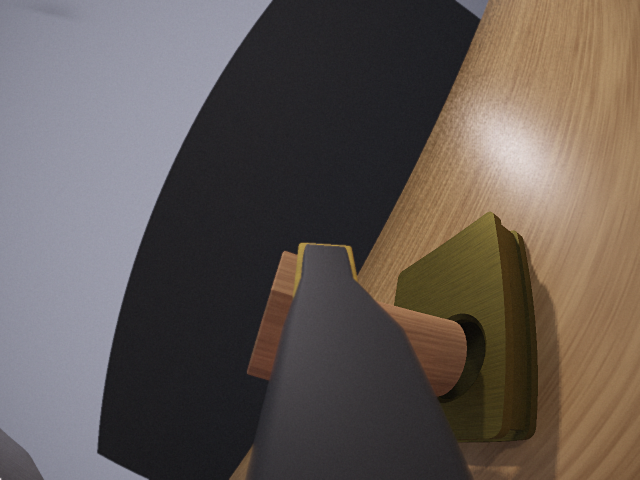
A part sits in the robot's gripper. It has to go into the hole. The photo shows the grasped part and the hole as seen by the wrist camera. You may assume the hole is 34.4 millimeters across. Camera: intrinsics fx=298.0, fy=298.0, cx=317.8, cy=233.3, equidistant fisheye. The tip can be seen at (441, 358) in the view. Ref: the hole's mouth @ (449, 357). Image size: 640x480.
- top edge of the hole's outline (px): (464, 318)
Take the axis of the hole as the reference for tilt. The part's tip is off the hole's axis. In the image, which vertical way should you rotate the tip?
Down
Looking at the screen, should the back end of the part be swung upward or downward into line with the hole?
upward
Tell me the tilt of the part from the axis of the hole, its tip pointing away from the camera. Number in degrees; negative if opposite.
-7
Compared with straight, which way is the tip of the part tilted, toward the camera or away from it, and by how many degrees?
Toward the camera, 7°
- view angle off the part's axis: 55 degrees
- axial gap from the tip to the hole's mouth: 5.4 mm
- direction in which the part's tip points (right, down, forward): [0.95, 0.31, 0.09]
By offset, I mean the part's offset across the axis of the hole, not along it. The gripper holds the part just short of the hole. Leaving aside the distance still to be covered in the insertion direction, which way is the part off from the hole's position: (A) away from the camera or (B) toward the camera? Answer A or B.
B
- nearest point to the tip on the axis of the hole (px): (440, 354)
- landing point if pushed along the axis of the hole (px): (450, 361)
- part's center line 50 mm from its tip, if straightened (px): (331, 314)
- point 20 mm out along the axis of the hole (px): (413, 344)
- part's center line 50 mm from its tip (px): (320, 331)
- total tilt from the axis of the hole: 10 degrees
